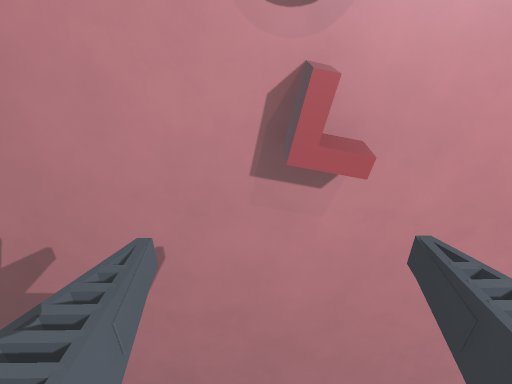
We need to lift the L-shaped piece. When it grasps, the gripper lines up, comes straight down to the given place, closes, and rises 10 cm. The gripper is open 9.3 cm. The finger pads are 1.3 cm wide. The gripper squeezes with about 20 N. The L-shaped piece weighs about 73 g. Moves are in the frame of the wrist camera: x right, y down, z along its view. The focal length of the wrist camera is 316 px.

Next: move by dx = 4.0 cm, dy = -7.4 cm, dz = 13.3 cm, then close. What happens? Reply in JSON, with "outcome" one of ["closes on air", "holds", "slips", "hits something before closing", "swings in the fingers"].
{"outcome": "holds"}

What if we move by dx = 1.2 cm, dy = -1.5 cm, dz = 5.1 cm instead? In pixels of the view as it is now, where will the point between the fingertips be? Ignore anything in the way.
(297, 204)

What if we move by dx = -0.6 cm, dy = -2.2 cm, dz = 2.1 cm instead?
(265, 190)
